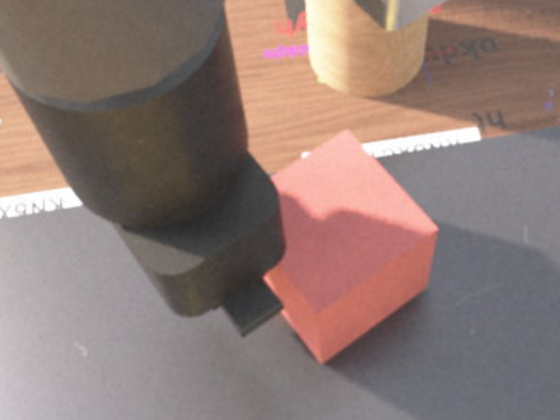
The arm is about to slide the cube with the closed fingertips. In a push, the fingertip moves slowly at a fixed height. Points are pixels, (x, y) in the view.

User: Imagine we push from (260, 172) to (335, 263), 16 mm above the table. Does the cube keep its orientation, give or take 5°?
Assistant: Yes.
